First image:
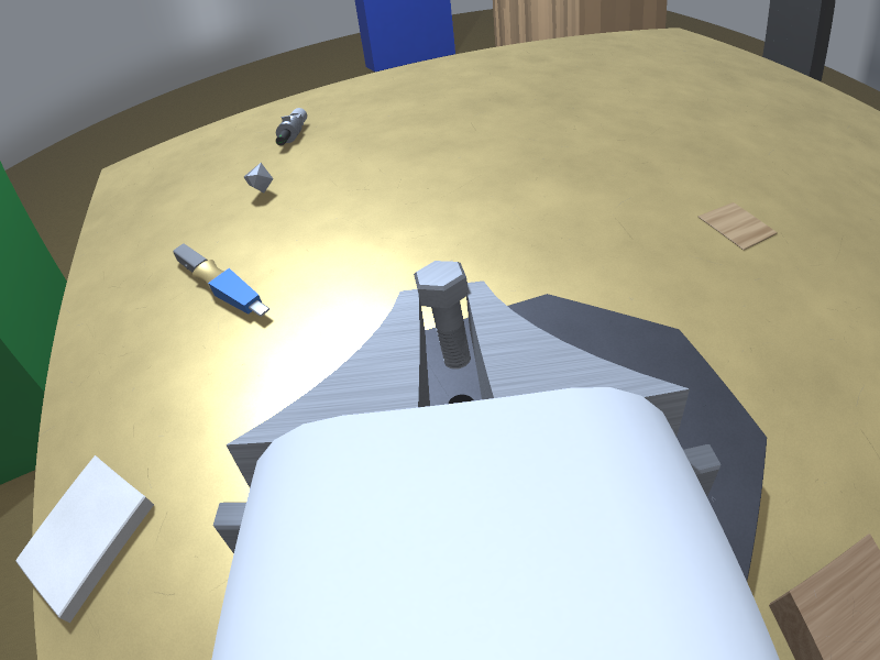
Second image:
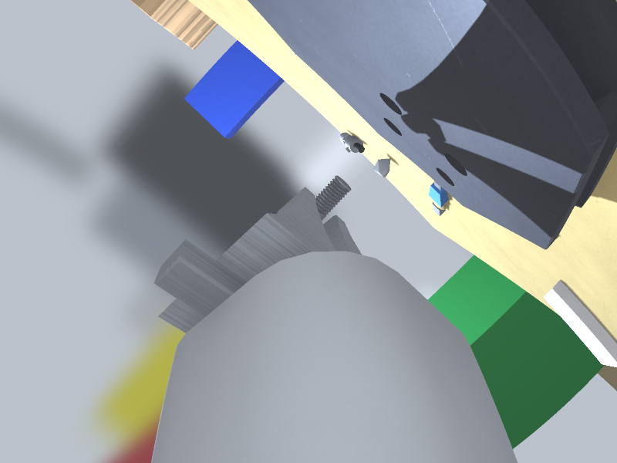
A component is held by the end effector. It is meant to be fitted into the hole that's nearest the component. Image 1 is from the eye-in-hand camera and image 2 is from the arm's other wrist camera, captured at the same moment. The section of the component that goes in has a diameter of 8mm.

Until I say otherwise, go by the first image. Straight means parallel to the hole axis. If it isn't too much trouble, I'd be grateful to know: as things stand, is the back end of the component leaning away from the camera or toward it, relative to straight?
Away
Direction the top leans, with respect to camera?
Away from the camera.
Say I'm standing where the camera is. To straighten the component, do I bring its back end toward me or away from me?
Toward
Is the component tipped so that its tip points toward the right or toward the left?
Its tip points toward the right.
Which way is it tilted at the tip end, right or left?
right
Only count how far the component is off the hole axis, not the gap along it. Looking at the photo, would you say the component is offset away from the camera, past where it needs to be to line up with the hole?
No
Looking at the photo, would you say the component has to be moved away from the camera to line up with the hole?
Yes
